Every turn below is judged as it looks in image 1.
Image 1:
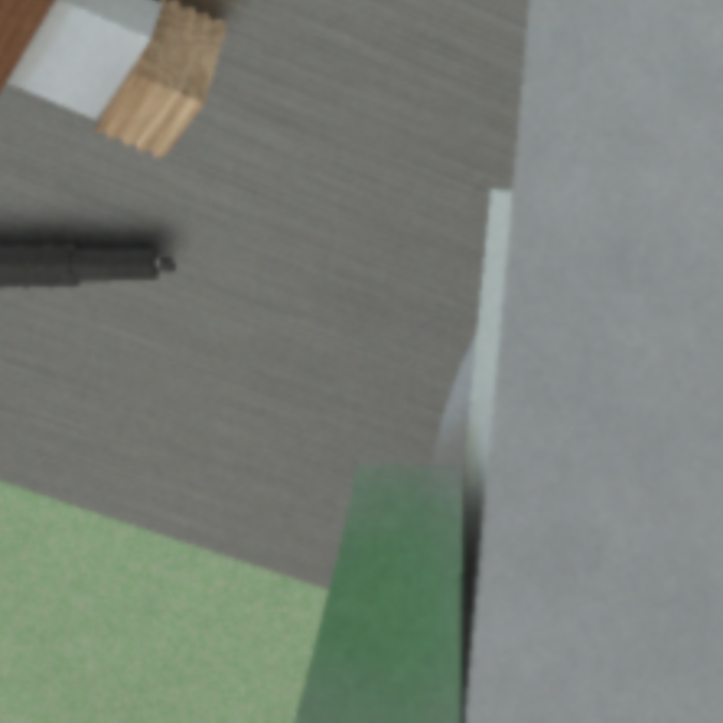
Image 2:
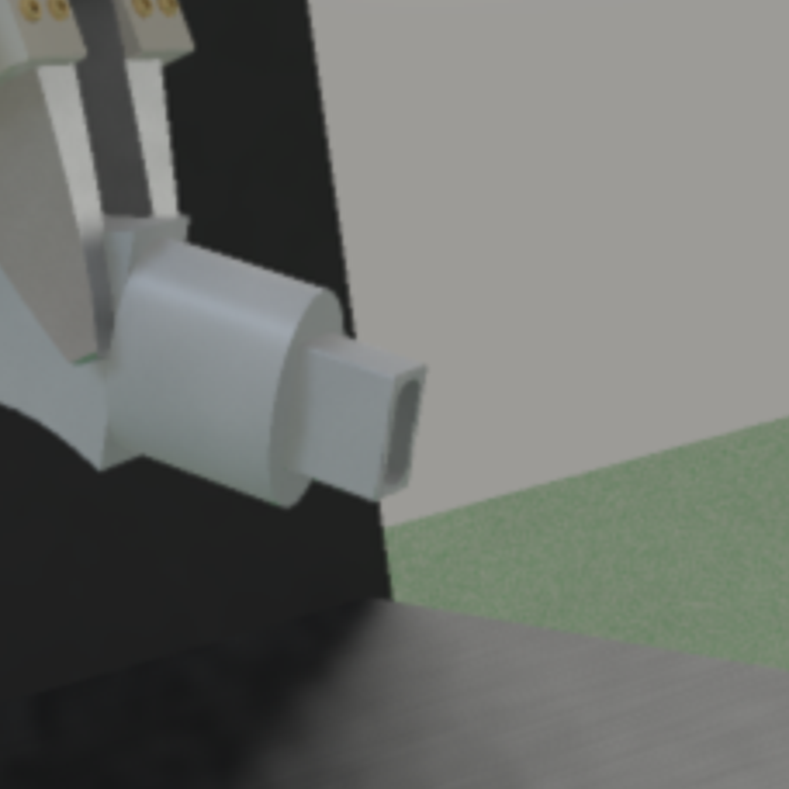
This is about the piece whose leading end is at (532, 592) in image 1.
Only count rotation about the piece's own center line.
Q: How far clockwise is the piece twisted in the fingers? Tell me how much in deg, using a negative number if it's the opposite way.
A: 5
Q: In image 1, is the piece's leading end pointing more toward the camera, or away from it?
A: Away
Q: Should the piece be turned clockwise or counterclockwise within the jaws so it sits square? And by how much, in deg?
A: Counterclockwise, 5°
